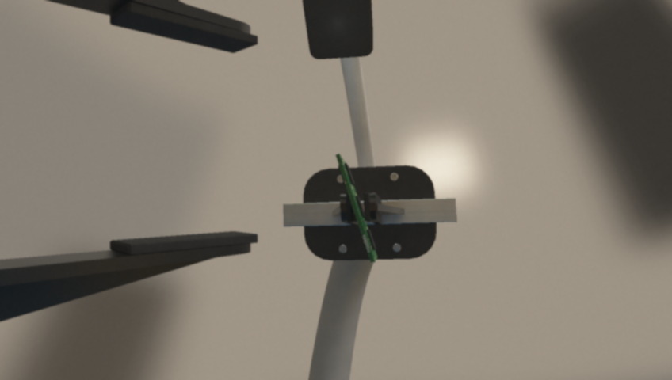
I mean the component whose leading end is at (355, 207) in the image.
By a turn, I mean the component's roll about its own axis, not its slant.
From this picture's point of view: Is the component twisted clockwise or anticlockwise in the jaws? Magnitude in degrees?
16.5° anticlockwise
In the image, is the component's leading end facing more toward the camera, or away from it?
Toward
